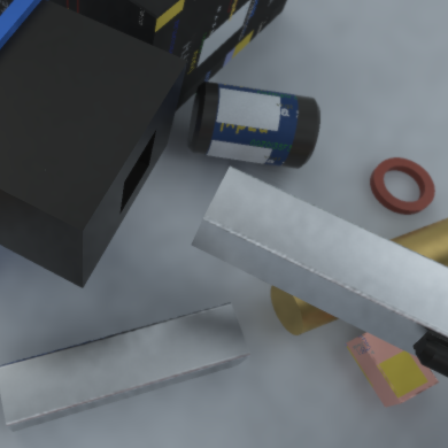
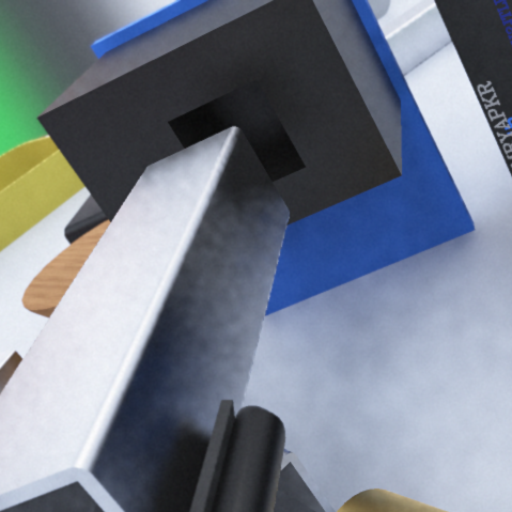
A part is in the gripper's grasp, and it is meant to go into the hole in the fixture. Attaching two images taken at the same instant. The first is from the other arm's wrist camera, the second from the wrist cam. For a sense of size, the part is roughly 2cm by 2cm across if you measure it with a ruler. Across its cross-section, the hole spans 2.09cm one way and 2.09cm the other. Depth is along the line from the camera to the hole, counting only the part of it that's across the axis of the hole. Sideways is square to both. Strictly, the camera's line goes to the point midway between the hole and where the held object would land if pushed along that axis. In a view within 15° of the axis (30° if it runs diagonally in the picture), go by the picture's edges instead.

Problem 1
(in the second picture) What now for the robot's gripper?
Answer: It's lined up and straight, so push it straight in.
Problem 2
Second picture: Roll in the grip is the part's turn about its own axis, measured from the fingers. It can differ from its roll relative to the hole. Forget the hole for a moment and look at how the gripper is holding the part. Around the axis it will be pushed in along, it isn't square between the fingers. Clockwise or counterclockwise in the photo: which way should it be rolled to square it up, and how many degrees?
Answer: clockwise, 25 degrees
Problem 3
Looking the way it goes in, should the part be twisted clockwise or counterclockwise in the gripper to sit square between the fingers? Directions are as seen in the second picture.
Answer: It should be twisted clockwise in the gripper.
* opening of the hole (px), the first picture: (137, 173)
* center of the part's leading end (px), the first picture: (209, 206)
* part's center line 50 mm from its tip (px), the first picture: (370, 283)
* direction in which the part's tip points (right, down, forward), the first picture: [-0.88, -0.44, 0.16]
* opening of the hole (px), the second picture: (237, 144)
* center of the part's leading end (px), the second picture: (218, 193)
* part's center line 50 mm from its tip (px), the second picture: (149, 353)
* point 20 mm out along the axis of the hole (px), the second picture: (220, 184)
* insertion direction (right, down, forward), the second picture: [0.00, -0.49, 0.87]
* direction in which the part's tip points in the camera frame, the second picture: [0.00, -0.49, 0.87]
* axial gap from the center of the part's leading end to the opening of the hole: 24.1 mm
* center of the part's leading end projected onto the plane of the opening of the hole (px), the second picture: (239, 144)
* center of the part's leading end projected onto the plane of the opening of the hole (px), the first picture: (138, 172)
